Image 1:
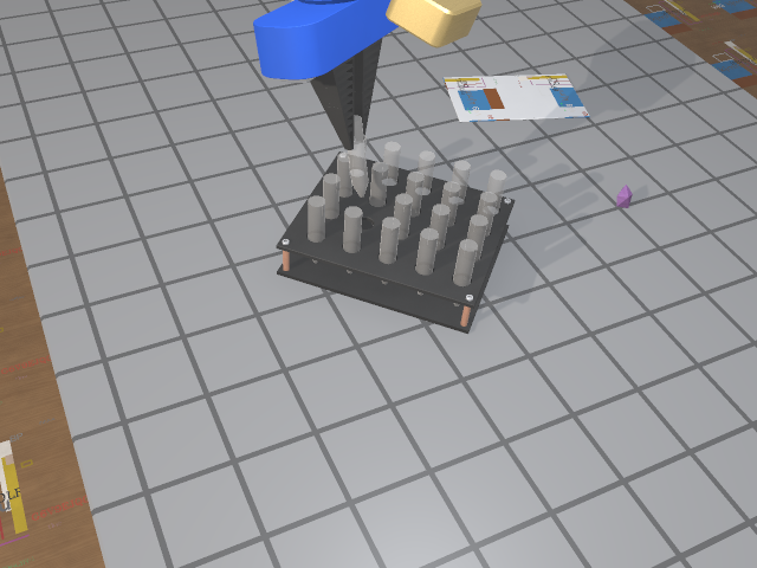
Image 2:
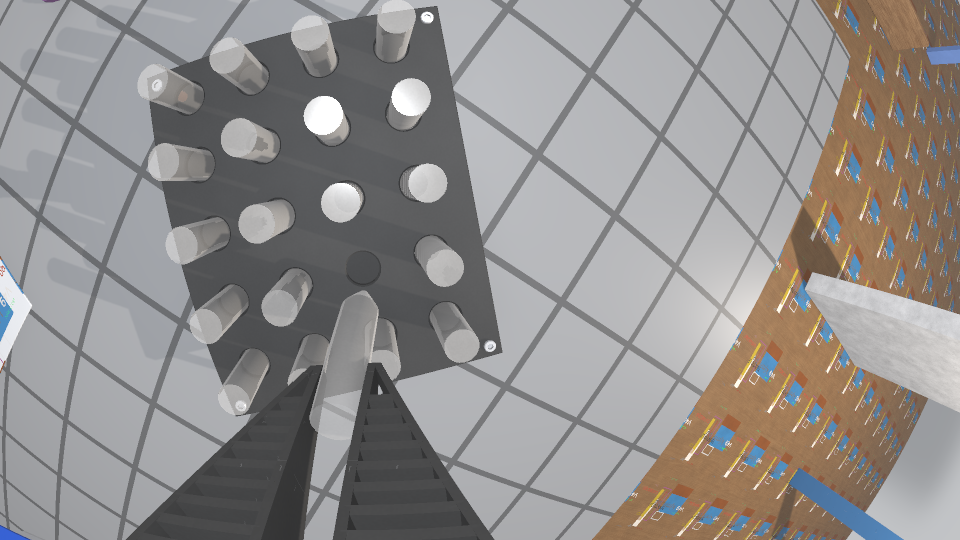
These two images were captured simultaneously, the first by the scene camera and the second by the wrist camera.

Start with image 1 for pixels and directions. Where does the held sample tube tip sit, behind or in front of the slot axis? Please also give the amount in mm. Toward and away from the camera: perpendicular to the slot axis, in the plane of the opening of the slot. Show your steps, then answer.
Tip at [361, 196], slot at [365, 222]
Gap along the axis ≈ 25.2 mm
Pushed straight in, it lands at [359, 221]
Its miss has a component of 1.4 px away from the viewer
Scale that way ≈ 0.84 px/mm
Offset = 1.4 / 0.84 = 1.7 mm
So: Behind, 1.7 mm

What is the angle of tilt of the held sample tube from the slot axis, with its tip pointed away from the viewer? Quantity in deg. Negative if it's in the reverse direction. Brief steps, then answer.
If it were straight, the held sample tube would be seen about 50° from end-on
It's seen about 64° from end-on
Its rear end leans 64 - 50 = 14° away from the viewer, so its tip points toward the viewer
So: -14

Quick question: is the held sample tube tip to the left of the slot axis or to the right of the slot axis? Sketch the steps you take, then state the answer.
Tip at [361, 196], slot at [365, 222]
Gap along the axis ≈ 25.2 mm
Pushed straight in, it lands at [359, 221]
Its miss has a component of 5.2 px to the left
Scale that way ≈ 1.27 px/mm
Offset = 5.2 / 1.27 = 4.1 mm
So: Left

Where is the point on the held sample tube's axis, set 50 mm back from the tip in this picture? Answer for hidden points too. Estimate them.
[354, 134]

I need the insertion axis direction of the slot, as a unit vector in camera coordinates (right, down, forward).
[-0.06, 0.69, 0.72]

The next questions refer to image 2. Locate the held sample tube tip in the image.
[363, 294]

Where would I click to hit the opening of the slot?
[362, 268]

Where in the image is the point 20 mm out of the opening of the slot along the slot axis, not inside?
[361, 279]

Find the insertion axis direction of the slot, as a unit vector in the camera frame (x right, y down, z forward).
[-0.24, -0.19, 0.95]

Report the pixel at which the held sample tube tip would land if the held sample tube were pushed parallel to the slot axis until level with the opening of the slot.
[364, 279]

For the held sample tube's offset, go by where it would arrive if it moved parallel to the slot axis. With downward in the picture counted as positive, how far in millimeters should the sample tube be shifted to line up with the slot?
-4.4 mm

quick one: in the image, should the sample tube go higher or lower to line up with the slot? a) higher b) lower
a
